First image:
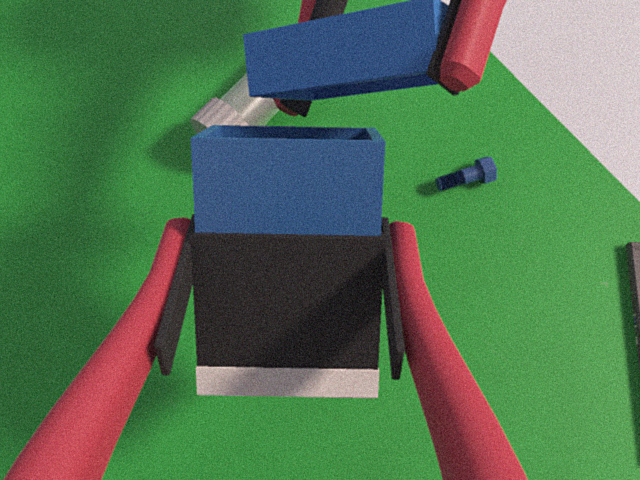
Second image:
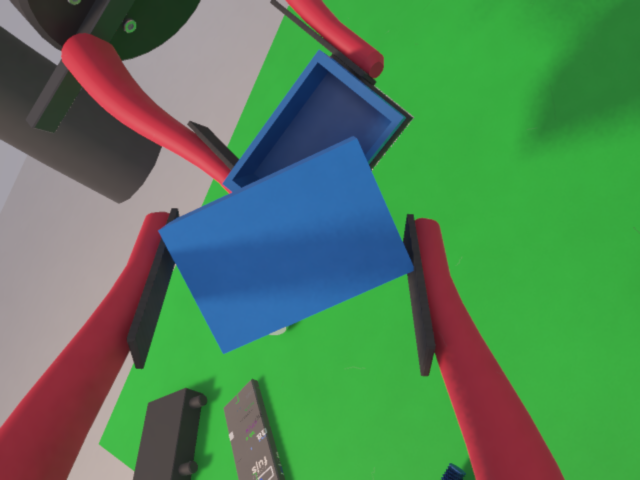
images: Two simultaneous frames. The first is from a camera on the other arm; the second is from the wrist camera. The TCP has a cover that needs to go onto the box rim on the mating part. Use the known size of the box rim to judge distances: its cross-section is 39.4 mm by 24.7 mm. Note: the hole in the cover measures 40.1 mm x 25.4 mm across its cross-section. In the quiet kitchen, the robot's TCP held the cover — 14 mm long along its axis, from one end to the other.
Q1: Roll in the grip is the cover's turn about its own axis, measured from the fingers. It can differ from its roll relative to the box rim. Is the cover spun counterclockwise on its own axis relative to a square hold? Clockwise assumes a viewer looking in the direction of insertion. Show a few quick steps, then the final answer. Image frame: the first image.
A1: Across its leading end, its midline runs from x=282, y=99 to x=457, y=76
Square in the fingers, that would run from x=309, y=99 to x=433, y=74
So it's rolled about 26° counterclockwise
=> yes
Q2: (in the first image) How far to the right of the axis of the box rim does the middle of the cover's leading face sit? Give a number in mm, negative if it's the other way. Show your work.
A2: Leading end at x=363, y=88, box rim at x=291, y=132
Gap along the axis ≈ 9.3 mm
Pushed straight on, it lands at x=361, y=128
Its miss has a component of 70.4 px right
Scale that way ≈ 4.35 px/mm
Offset = 70.4 / 4.35 = 16.2 mm
=> 16.2
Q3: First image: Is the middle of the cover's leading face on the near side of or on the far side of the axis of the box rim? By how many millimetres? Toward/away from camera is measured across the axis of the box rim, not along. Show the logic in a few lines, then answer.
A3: Leading end at x=363, y=88, box rim at x=291, y=132
Gap along the axis ≈ 9.3 mm
Pushed straight on, it lands at x=361, y=128
Its miss has a component of 4.9 px to the far side
Scale that way ≈ 0.51 px/mm
Offset = 4.9 / 0.51 = 9.6 mm
=> 9.6 mm to the far side
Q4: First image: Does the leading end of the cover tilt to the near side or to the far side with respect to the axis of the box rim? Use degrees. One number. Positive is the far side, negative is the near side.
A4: -8
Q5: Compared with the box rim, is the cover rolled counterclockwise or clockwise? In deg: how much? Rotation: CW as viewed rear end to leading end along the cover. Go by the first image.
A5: 27 degrees clockwise
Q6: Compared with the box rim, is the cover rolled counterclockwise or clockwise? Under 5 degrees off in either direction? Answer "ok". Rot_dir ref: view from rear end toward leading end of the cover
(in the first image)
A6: clockwise
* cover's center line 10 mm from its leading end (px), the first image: x=360, y=44
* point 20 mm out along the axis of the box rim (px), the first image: x=291, y=37
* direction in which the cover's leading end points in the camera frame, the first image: [0.08, 0.98, 0.16]
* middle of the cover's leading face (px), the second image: x=290, y=236
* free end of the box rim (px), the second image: x=309, y=151
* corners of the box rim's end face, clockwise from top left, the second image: x=318, y=49, x=403, y=117, x=300, y=247, x=221, y=183
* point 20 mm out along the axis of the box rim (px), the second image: x=290, y=156
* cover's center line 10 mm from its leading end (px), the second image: x=288, y=246
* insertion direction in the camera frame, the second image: [0.17, -0.20, 0.97]
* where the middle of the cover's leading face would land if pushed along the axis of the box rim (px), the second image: x=299, y=229
